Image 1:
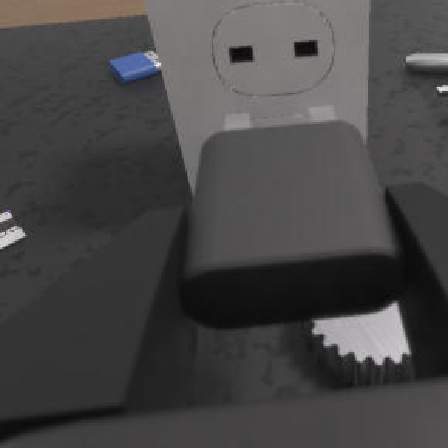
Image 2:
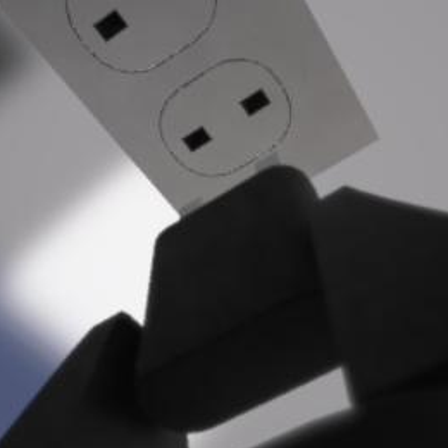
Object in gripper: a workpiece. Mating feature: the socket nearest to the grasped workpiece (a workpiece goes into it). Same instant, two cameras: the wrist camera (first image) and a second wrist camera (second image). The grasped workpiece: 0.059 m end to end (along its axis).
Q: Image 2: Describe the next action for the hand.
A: It's lined up and straight, so slide it straight in.
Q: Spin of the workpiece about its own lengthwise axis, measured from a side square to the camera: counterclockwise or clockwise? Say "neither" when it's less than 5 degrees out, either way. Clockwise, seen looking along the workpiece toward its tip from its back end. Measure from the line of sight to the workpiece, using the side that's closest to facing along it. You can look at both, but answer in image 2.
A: Counterclockwise
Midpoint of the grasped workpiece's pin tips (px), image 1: (279, 115)
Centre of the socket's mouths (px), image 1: (273, 52)
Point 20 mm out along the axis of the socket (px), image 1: (276, 77)
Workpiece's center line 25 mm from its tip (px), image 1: (284, 172)
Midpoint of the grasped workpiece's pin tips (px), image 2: (231, 185)
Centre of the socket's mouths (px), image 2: (225, 121)
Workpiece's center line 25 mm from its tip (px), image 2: (236, 243)
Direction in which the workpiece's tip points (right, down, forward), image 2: [-0.08, -0.52, 0.85]
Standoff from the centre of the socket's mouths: 42.4 mm
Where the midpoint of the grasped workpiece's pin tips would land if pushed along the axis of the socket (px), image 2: (225, 120)
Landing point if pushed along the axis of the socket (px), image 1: (273, 53)
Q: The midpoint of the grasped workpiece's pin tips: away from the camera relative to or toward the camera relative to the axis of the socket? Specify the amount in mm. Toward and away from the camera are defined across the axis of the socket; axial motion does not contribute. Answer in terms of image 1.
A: Away, 0.4 mm
